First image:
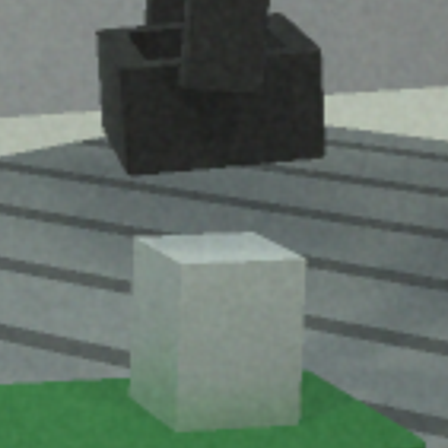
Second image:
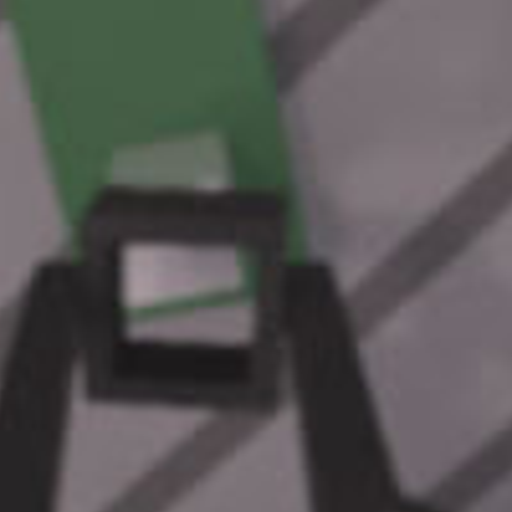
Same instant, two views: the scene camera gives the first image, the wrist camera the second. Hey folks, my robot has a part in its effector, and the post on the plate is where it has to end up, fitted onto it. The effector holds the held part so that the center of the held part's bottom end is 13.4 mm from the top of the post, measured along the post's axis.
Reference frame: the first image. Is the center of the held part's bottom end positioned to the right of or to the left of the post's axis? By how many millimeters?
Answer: Left, 1.5 mm

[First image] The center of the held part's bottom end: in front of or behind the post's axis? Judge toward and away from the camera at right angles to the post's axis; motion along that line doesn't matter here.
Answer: Behind

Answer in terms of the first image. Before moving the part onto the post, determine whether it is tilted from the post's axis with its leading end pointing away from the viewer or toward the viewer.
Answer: Away

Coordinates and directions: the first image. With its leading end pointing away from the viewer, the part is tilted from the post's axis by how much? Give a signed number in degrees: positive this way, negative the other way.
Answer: +5.5

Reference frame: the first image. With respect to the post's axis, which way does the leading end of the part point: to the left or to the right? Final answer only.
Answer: Right

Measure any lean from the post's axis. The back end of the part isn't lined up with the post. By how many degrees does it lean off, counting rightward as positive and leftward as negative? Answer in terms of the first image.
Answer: -5.0°

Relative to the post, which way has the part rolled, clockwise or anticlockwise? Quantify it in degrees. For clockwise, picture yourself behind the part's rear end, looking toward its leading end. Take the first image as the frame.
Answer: Clockwise, 12.4°
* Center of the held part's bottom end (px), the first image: (210, 143)
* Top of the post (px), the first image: (218, 247)
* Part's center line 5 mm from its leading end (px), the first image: (208, 107)
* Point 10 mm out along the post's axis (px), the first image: (220, 173)
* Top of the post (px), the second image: (172, 244)
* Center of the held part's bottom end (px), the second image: (192, 278)
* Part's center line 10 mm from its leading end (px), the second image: (183, 304)
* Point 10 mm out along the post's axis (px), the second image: (169, 273)
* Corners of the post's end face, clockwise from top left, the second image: (101, 202), (218, 179), (241, 286), (128, 307)
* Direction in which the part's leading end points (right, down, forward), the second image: [0.12, -0.33, 0.94]
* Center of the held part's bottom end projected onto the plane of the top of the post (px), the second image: (195, 239)
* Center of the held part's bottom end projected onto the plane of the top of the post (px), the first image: (206, 242)

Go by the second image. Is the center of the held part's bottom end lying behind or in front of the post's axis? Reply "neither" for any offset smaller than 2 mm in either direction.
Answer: neither

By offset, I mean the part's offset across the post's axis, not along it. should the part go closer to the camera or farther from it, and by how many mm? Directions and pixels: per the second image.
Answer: farther from the camera, 1.2 mm
